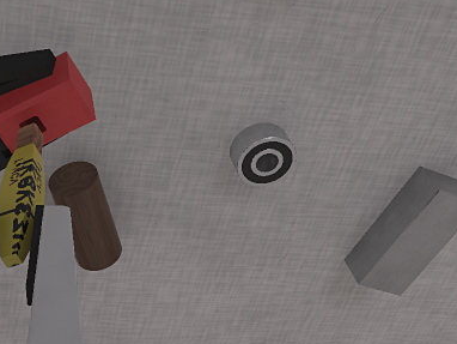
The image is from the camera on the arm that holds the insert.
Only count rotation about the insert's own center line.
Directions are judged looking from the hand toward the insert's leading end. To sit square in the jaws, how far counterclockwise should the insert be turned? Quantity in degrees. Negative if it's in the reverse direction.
-24
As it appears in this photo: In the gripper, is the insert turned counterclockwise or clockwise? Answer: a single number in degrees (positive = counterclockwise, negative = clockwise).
24
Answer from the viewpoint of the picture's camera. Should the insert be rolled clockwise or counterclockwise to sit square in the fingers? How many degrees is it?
clockwise, 24°
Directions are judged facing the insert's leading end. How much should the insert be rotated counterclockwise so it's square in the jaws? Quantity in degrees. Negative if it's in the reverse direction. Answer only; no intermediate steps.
24
